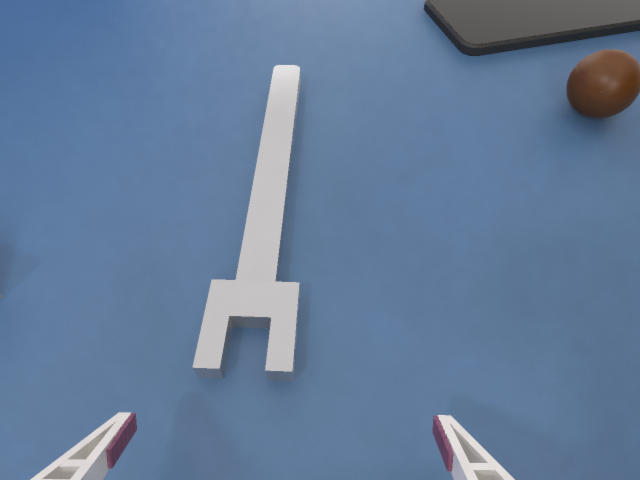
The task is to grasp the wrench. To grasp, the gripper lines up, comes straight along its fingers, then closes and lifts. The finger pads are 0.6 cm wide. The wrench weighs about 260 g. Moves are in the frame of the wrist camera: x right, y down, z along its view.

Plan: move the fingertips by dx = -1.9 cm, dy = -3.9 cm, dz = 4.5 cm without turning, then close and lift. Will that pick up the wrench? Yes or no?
No

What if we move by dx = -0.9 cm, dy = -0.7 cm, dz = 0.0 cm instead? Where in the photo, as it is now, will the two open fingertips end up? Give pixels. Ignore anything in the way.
[105, 397] and [401, 400]

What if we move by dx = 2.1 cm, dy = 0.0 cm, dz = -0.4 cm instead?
[205, 426] and [509, 428]

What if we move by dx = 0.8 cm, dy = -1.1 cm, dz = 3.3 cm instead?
[194, 355] and [432, 358]
